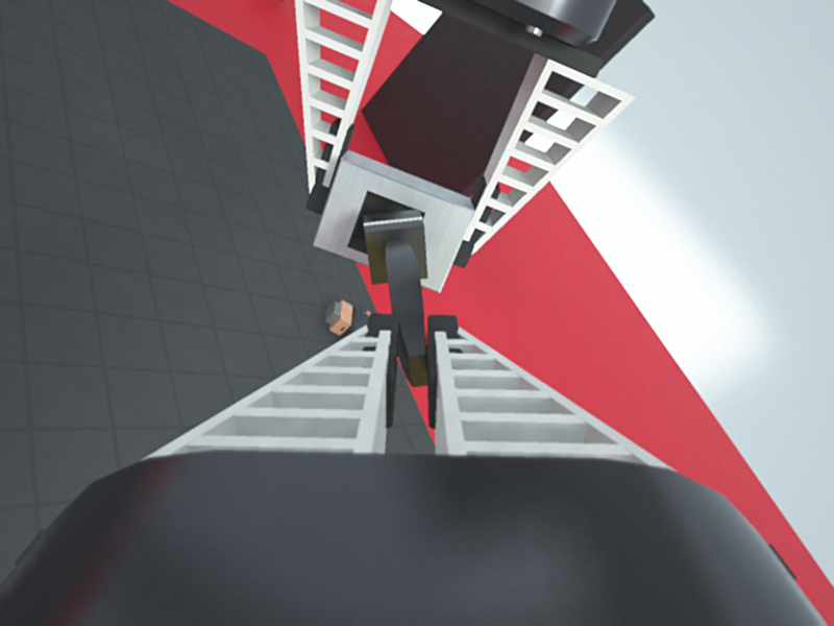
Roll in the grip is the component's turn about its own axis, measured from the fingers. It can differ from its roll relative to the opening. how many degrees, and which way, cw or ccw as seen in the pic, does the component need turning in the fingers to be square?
5° cw
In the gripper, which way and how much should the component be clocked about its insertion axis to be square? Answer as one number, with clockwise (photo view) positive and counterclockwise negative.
5°
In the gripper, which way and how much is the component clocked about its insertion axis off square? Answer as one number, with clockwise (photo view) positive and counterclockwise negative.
-5°
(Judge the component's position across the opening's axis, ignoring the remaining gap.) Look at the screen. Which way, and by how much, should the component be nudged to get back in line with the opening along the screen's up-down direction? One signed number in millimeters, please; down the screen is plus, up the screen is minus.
-1 mm
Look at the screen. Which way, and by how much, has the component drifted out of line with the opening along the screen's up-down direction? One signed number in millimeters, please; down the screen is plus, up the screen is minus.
+1 mm
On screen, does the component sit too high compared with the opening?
No
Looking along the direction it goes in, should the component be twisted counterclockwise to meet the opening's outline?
No.
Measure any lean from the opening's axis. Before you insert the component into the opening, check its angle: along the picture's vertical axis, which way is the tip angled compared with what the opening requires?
Up
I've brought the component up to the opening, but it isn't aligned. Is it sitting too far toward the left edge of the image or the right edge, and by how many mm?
The right edge, 3 mm
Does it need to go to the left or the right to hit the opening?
left
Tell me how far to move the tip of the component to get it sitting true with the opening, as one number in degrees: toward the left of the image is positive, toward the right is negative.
-6°
